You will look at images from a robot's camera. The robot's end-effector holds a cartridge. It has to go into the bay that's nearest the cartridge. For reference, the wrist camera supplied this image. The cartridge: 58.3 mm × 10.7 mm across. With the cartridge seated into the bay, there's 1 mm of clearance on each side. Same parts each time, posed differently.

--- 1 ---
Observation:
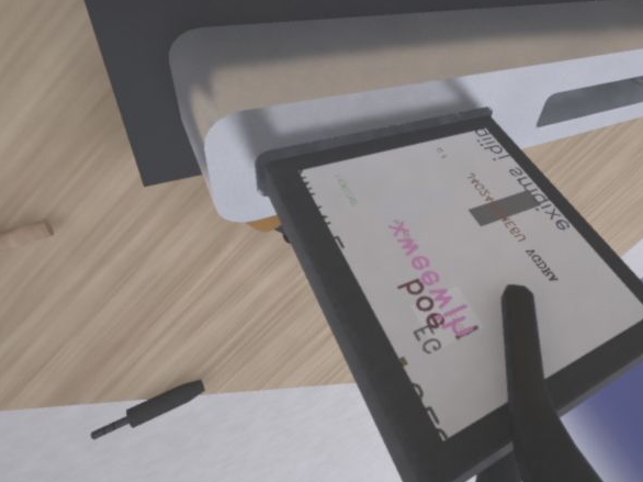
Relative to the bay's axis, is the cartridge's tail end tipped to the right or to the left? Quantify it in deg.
0 degrees
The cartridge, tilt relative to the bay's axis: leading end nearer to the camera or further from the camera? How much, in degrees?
0 degrees
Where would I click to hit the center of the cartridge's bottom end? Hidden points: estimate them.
(390, 150)
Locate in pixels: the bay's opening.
(387, 147)

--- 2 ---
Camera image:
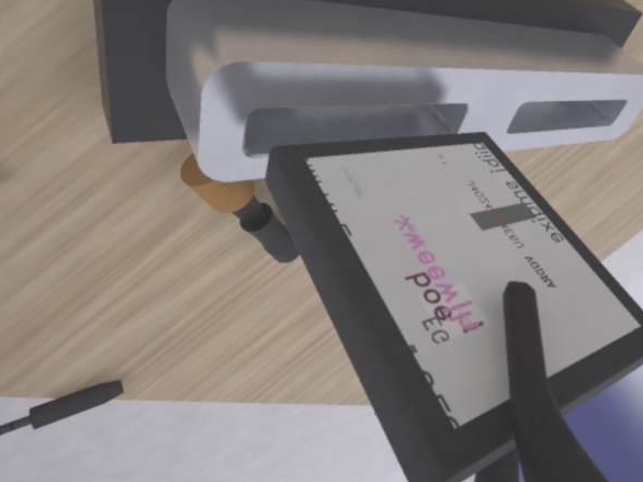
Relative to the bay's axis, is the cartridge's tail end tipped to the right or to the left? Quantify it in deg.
0 degrees
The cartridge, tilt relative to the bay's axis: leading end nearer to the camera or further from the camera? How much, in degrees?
0 degrees
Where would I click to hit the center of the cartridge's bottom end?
(389, 153)
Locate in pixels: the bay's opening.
(371, 127)

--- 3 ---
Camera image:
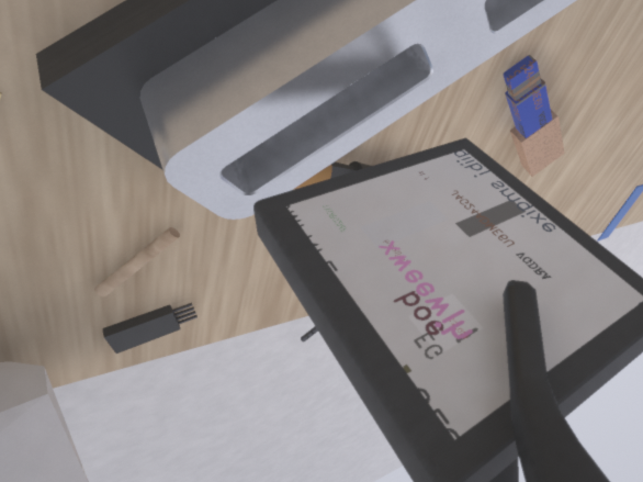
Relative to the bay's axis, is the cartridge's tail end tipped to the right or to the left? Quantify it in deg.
8 degrees right
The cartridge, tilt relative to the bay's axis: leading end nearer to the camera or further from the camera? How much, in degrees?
6 degrees further
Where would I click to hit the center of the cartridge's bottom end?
(374, 181)
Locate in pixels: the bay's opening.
(332, 120)

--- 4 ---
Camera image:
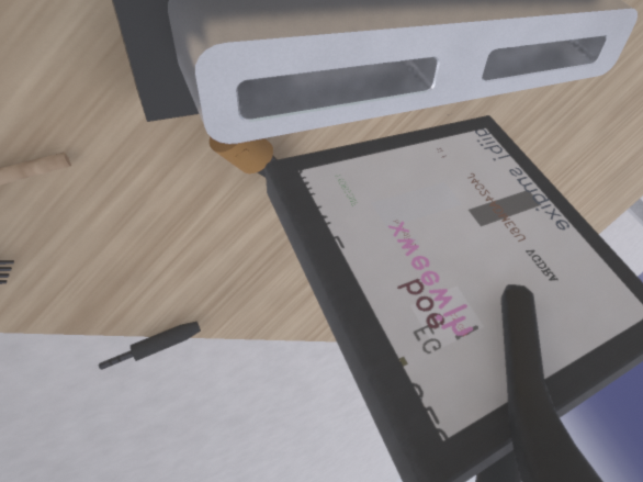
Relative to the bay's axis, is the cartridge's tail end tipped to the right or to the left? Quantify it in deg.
0 degrees
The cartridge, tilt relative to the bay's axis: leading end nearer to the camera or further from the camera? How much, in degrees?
0 degrees
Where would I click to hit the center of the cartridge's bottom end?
(390, 150)
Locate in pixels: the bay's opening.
(348, 87)

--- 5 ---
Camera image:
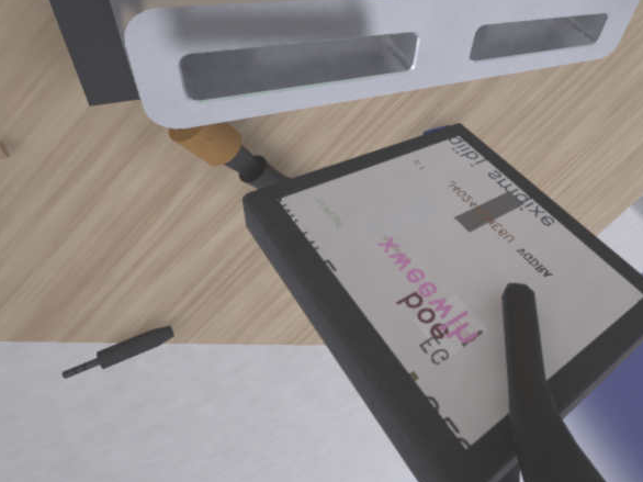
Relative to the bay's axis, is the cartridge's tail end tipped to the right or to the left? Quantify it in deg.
8 degrees right
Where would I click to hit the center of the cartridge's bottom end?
(366, 169)
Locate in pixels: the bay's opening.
(314, 64)

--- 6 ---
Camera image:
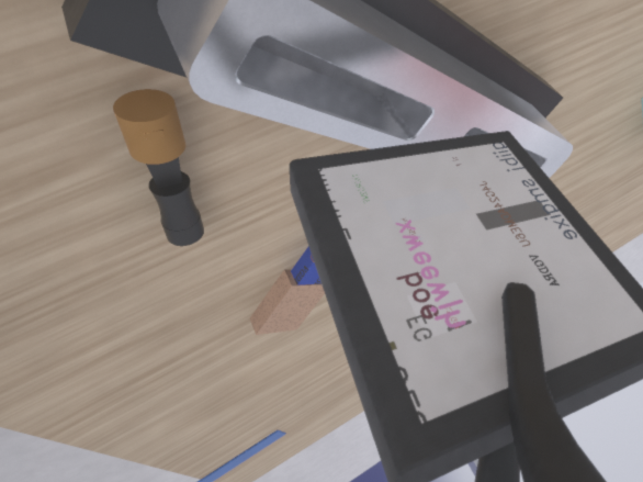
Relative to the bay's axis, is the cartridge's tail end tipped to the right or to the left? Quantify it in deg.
4 degrees left
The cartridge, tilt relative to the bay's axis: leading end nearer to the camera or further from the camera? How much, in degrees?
8 degrees further
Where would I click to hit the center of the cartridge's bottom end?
(409, 159)
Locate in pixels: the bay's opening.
(352, 98)

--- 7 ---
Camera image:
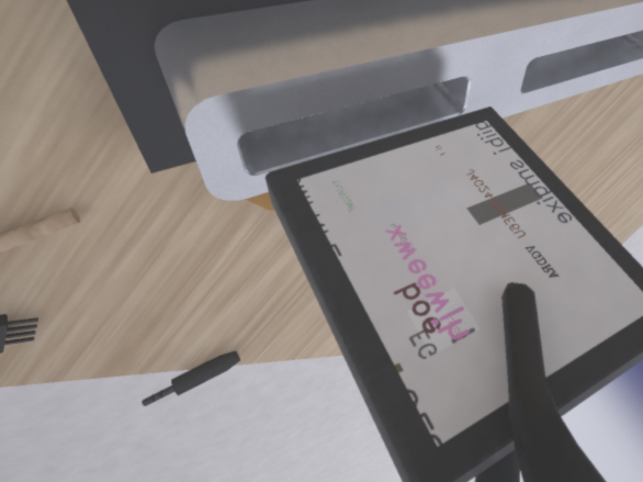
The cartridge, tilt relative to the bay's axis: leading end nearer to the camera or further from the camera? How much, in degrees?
0 degrees
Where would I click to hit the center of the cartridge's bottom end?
(390, 150)
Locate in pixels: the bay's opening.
(367, 122)

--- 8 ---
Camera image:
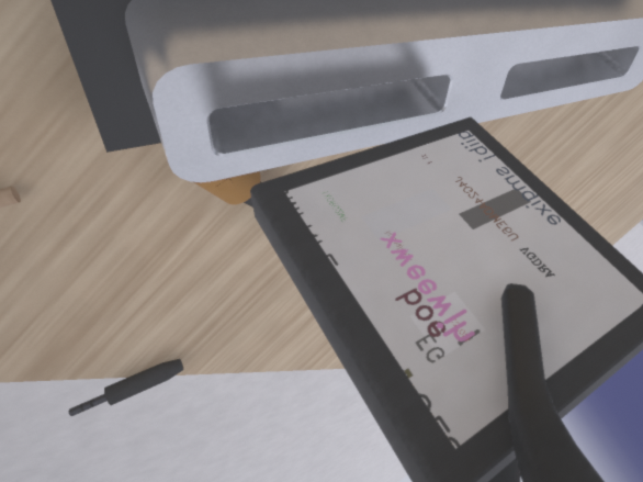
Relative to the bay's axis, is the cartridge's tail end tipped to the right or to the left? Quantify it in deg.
5 degrees right
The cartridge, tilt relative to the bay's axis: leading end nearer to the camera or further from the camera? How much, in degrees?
0 degrees
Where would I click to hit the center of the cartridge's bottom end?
(375, 162)
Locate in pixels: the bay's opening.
(345, 112)
